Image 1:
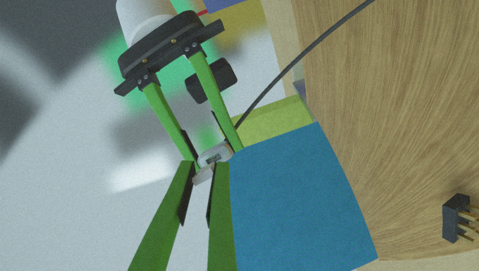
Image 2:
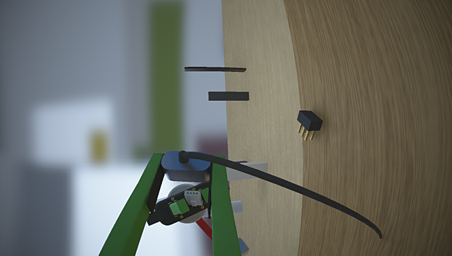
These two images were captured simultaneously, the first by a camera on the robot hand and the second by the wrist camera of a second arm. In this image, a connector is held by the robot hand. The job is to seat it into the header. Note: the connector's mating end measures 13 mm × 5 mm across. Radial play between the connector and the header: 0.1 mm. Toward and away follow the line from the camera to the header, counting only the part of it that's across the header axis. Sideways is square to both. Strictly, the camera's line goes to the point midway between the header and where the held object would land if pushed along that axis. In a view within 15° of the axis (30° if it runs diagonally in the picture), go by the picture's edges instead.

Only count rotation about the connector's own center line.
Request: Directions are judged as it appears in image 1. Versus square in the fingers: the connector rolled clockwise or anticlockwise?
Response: anticlockwise
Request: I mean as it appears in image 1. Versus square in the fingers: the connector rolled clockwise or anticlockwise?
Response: anticlockwise
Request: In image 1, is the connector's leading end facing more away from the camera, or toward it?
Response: away
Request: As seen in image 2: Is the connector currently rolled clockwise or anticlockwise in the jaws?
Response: clockwise
